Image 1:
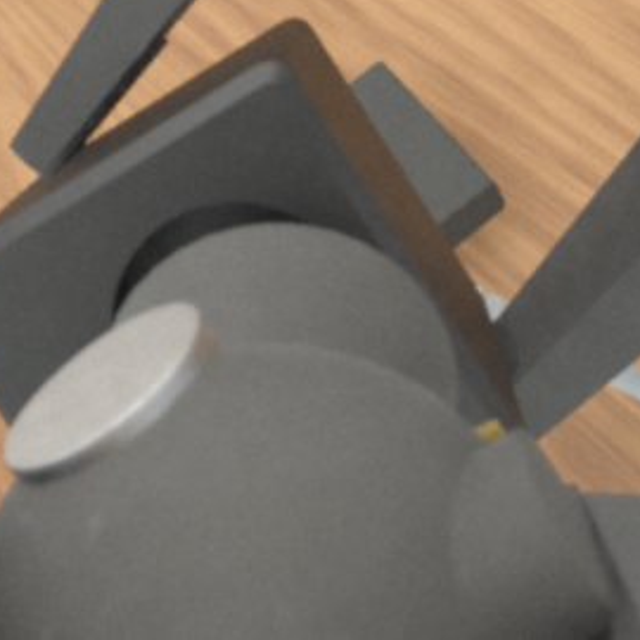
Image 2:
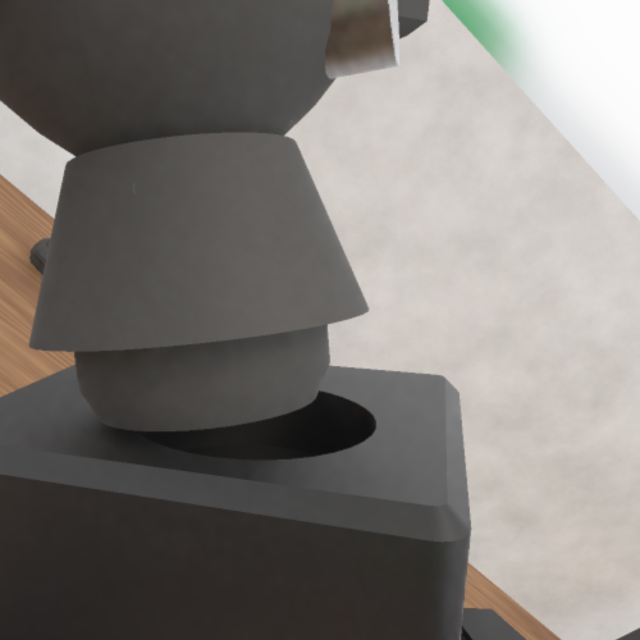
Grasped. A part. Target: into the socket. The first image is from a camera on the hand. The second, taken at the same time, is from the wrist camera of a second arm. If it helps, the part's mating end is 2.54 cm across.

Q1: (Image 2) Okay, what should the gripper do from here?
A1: Swing the part's rear end 6.8 degrees right and 4.9 degrees to the near side, pivoting on its tip. Move the part 5 mm right and 2 mm to the far side. Then slide it straight in.
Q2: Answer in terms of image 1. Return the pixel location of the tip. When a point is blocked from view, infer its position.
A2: [281, 349]
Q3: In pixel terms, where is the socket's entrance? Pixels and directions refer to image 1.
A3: [236, 326]
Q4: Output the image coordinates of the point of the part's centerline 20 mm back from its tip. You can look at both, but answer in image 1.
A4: [275, 464]
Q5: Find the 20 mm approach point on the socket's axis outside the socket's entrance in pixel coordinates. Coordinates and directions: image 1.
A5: [215, 404]
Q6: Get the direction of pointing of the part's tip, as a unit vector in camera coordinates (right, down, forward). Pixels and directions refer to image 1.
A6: [0.00, -0.22, 0.98]
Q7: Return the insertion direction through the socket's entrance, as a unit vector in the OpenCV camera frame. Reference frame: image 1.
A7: [0.04, -0.08, 1.00]
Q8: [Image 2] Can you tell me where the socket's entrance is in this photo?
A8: [251, 414]
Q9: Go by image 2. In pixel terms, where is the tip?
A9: [208, 402]
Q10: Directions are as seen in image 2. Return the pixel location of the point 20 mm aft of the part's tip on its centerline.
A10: [186, 205]
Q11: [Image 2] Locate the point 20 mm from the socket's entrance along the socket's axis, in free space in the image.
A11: [256, 222]
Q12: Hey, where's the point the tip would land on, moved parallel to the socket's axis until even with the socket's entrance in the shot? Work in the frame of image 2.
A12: [207, 418]
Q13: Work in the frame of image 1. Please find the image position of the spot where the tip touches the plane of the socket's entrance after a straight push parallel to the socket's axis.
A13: [282, 342]
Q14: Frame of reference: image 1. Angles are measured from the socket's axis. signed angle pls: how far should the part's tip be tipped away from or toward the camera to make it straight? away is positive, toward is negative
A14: +7.5°
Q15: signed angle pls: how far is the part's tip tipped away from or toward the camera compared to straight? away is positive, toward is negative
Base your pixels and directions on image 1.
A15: -7.5°
